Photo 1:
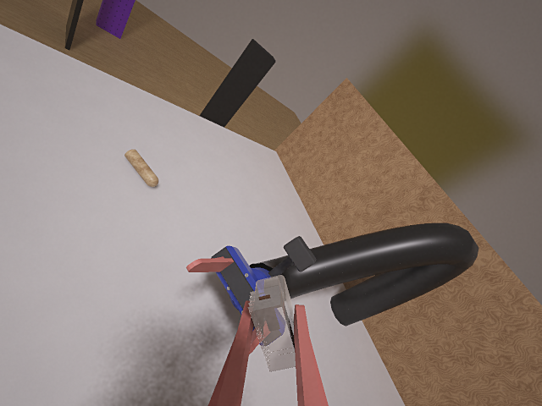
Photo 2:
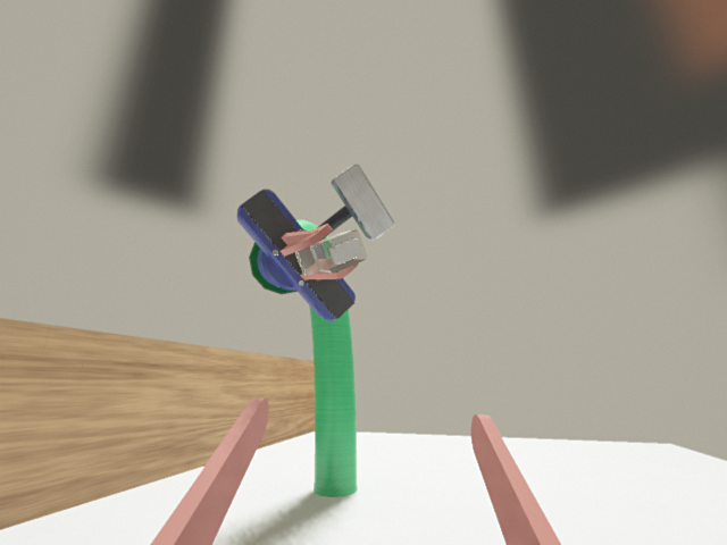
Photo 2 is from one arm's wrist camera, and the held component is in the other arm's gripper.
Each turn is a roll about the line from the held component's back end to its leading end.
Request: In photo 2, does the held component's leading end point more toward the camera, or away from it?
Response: Toward

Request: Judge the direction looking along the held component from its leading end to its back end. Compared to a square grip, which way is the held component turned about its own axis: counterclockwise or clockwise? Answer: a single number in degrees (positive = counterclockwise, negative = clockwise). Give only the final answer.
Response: -18
